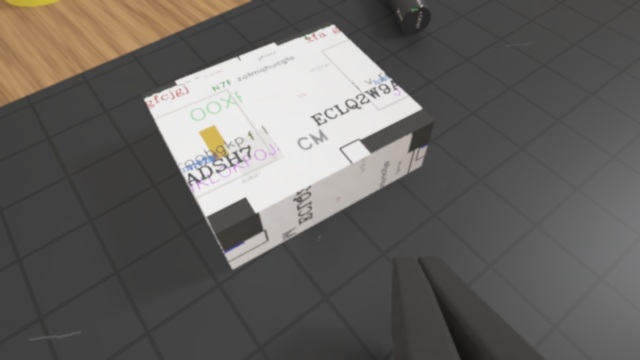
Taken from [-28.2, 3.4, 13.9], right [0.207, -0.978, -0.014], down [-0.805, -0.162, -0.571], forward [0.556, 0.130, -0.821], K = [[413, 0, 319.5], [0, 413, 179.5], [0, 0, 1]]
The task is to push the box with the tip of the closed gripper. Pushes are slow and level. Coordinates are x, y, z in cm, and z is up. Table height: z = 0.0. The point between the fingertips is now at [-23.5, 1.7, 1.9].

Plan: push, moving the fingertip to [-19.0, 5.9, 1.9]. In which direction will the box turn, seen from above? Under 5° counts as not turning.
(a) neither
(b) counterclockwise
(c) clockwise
a

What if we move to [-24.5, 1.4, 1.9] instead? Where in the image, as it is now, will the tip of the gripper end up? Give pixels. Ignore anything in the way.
[421, 325]

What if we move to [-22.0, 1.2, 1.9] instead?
[435, 247]

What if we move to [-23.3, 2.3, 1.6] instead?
[394, 284]

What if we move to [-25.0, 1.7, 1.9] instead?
[411, 342]

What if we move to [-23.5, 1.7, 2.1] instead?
[416, 290]
